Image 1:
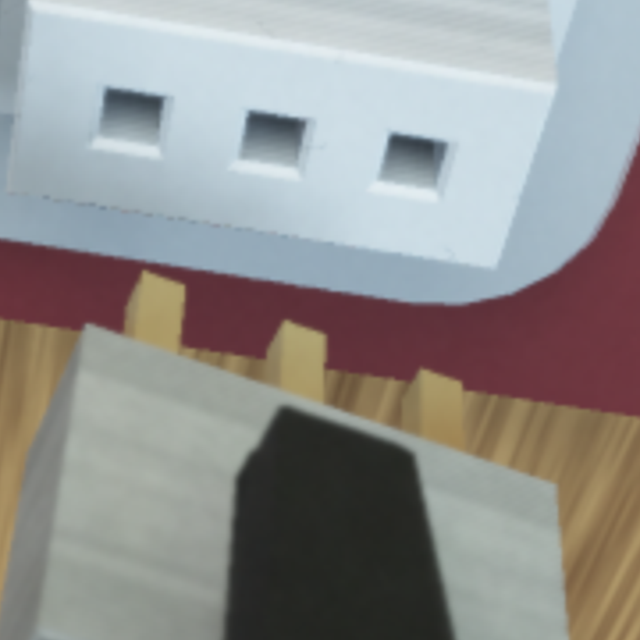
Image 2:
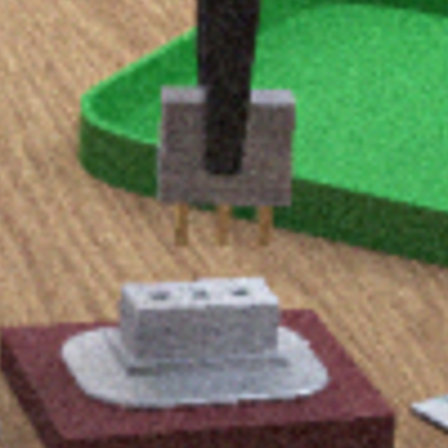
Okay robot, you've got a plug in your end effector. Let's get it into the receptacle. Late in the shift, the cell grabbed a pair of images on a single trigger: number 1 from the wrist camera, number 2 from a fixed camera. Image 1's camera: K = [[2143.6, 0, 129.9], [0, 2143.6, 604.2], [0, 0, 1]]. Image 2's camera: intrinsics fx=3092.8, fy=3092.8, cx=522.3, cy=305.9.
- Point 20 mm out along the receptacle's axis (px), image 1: (258, 385)
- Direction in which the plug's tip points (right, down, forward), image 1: [0.08, -0.71, 0.70]
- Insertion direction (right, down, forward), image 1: [0.08, -0.74, 0.67]
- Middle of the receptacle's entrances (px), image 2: (200, 293)
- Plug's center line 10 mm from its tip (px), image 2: (224, 196)
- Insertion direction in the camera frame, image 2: [-0.10, 0.92, 0.38]
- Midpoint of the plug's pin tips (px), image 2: (222, 244)
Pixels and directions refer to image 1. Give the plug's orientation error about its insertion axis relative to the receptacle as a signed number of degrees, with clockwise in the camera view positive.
12°
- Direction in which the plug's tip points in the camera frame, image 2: [-0.07, 0.93, 0.35]
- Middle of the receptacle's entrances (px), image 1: (271, 144)
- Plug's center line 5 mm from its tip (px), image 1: (292, 403)
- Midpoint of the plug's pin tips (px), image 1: (295, 343)
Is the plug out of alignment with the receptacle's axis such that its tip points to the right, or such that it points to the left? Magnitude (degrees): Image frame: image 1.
0°
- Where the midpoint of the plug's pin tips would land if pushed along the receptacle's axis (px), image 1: (300, 207)
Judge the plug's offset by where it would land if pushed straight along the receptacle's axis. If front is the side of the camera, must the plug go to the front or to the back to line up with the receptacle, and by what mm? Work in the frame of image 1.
To the front, 4.3 mm.
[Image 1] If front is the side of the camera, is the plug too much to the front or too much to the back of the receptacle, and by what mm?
Too much to the back, 4.3 mm.
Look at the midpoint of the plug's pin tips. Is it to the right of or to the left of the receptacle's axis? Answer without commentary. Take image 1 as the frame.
Right
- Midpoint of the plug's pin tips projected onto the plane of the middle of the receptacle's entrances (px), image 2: (218, 300)
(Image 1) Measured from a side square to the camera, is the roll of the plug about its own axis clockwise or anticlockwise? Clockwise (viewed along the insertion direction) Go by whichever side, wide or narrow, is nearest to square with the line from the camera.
Clockwise
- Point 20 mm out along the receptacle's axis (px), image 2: (207, 198)
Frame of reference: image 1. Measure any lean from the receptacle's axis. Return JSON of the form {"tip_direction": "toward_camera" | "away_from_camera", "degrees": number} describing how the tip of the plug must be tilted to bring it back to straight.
{"tip_direction": "toward_camera", "degrees": 2}
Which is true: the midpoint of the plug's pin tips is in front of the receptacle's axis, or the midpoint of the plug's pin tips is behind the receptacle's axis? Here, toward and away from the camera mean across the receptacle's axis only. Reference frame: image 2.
In front
